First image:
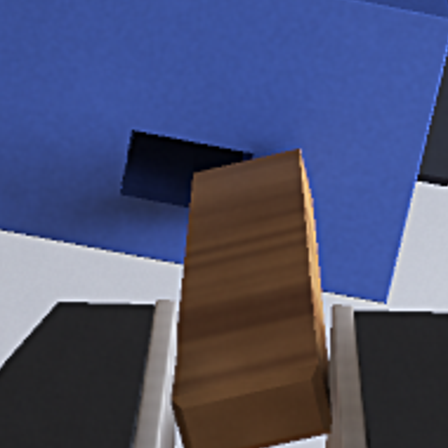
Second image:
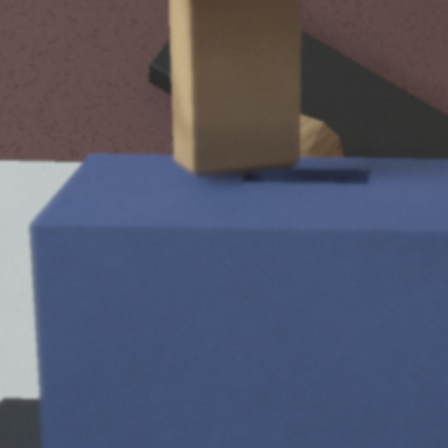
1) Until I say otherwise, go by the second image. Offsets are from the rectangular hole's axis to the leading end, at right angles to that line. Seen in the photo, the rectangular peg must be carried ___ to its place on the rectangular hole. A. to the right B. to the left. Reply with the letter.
A
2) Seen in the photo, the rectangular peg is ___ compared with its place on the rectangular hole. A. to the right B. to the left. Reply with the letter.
B
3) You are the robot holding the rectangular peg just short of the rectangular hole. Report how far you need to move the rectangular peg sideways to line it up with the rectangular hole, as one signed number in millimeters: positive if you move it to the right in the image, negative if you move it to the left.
+6.7 mm
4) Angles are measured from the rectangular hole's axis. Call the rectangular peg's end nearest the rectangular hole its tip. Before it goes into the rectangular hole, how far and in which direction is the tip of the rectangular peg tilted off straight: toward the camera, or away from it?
2.3° away from the camera
